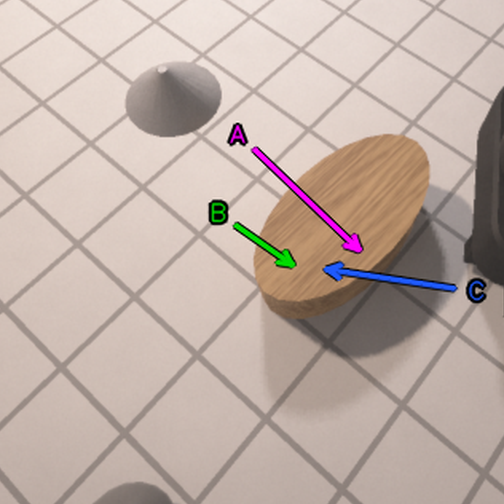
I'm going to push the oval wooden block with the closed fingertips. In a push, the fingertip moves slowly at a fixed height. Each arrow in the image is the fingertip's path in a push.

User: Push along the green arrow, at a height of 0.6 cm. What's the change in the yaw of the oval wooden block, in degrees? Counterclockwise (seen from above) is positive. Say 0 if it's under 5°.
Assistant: 21
